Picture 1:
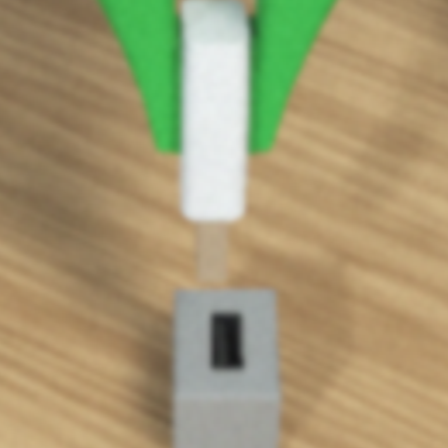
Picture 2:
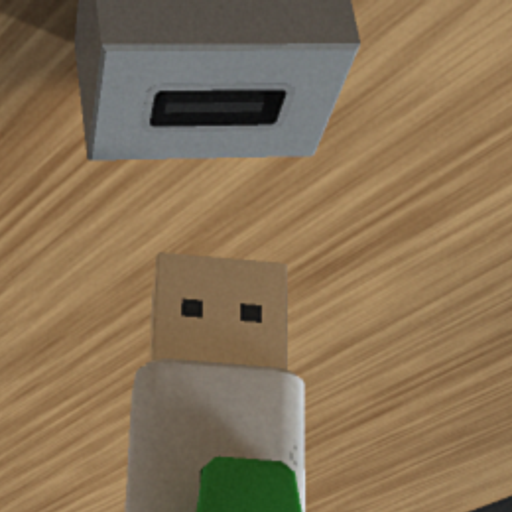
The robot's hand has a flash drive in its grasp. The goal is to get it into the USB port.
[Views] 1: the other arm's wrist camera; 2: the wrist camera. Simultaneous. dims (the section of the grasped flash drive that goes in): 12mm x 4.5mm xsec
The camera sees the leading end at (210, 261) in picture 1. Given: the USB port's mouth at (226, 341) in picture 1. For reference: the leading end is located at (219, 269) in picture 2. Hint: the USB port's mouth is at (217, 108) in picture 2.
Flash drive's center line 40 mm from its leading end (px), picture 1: (214, 29)
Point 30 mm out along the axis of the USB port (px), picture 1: (231, 199)
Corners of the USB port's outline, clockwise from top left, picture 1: (209, 312), (242, 312), (244, 370), (210, 370)
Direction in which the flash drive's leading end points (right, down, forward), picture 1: [-0.08, 0.84, 0.54]
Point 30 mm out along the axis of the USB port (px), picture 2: (263, 390)
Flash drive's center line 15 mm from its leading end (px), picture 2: (215, 415)
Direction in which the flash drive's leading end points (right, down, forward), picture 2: [0.05, -0.93, 0.37]
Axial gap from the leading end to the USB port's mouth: 16.0 mm
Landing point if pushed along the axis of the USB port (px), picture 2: (197, 127)
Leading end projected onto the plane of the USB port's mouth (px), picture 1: (208, 334)

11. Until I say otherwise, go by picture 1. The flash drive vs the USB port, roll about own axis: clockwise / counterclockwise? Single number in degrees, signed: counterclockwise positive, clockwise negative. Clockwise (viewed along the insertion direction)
2

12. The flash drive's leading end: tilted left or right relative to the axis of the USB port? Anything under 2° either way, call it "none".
none

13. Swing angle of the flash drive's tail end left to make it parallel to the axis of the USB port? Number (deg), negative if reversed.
0

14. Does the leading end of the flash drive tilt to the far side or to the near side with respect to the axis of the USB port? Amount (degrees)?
Near side, 9°

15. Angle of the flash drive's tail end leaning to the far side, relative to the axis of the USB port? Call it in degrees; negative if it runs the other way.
9

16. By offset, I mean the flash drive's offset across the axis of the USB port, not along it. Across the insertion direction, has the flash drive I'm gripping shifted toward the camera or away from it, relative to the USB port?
It has shifted away from the camera.

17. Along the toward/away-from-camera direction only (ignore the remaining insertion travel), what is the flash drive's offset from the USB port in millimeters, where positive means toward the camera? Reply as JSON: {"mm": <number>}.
{"mm": -1.4}
